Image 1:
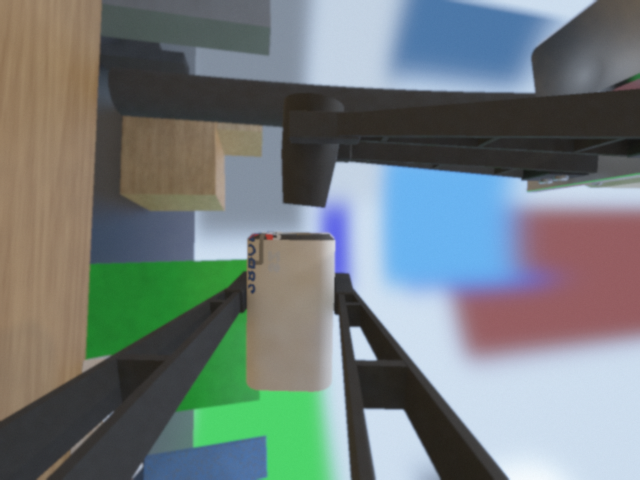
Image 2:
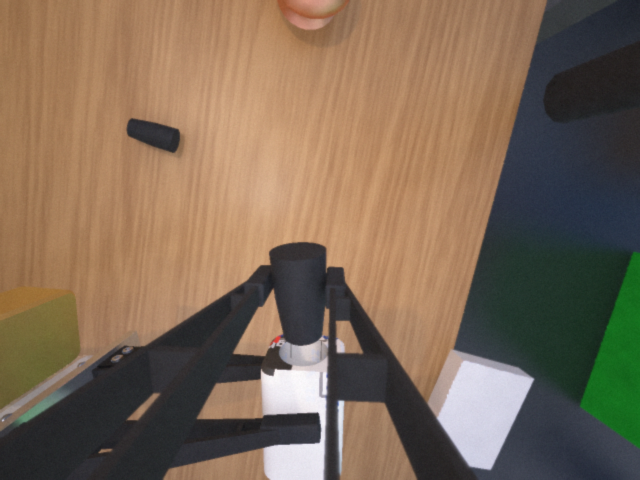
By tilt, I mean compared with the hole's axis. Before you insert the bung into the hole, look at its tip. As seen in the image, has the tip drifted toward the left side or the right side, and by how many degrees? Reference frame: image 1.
The left side, 4.9 degrees
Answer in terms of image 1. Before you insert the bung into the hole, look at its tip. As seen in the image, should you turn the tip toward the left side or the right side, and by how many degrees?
The right side, 4.9 degrees
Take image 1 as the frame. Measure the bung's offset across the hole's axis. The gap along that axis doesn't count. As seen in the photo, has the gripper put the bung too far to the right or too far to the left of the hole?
It has put it too far to the right.
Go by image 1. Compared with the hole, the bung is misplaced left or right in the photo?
Right
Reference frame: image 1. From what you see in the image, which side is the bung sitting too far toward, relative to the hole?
The right
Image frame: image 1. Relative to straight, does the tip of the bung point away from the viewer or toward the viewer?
away
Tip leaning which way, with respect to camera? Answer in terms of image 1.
Away from the camera.
